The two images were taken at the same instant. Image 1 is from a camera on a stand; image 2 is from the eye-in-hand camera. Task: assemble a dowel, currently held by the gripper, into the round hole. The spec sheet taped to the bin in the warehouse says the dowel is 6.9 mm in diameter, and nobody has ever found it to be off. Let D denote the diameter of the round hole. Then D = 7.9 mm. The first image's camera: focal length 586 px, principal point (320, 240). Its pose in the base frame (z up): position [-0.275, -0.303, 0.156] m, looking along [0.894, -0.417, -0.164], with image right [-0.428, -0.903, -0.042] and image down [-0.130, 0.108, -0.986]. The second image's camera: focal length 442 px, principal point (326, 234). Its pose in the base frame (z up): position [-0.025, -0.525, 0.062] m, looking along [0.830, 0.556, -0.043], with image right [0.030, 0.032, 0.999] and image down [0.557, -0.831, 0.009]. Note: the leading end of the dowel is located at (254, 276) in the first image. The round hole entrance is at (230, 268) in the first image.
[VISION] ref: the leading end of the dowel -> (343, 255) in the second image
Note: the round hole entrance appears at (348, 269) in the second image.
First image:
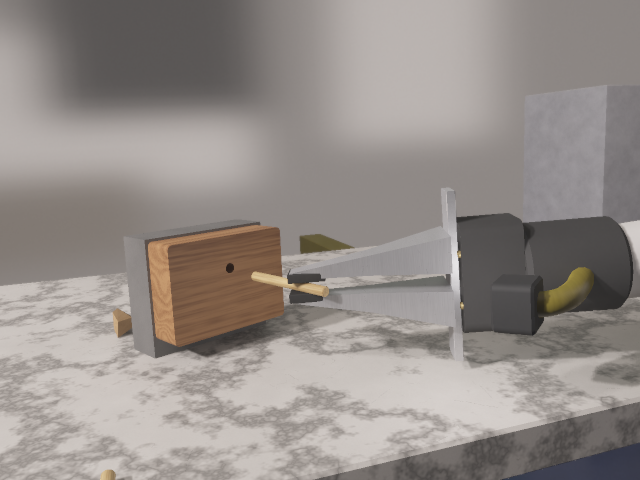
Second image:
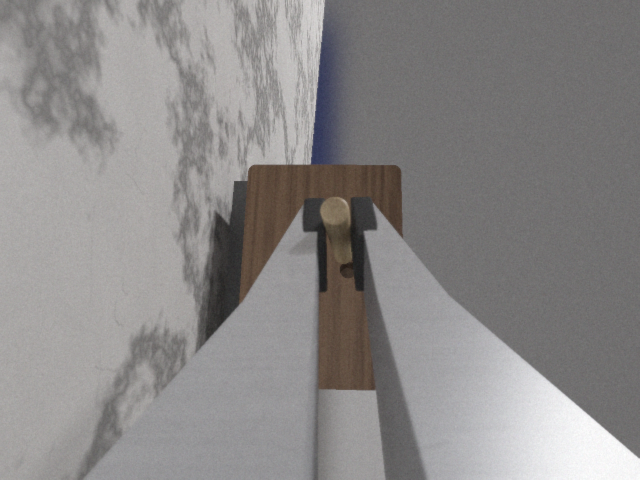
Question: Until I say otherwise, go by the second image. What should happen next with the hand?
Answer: Swing the dowel's tail end 3° toward the top of the picture, pivoting on its tip. Move the dowel 0.21 cm right. Then push it straight in.
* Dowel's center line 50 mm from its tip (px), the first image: (303, 286)
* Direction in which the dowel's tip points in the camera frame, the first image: [-0.74, -0.11, 0.67]
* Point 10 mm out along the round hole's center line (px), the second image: (348, 265)
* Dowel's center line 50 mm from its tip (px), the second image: (338, 228)
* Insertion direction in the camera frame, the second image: [0.04, 0.25, 0.97]
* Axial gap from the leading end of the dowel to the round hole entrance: 3.04 cm
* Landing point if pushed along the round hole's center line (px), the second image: (343, 268)
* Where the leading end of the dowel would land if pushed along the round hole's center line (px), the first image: (229, 270)
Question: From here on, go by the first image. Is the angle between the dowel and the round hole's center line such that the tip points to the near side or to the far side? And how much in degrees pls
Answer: Near side, 3°
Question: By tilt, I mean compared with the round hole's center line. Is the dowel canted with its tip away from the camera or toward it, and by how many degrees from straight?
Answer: Tip toward the camera, 3°
